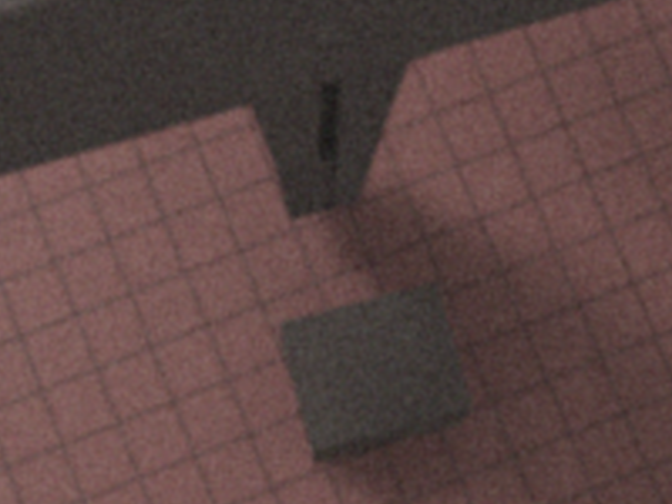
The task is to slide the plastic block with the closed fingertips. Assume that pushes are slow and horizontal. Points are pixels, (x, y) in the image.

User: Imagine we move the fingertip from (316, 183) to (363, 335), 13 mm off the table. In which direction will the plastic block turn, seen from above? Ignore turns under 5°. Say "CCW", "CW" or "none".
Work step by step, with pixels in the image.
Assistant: In the image, it goes mostly down.
The center of mass is at (373, 375).
The push's line passes through the center of mass.
Pushing down, through the center of mass, slides it with almost no turn.
Answer: none
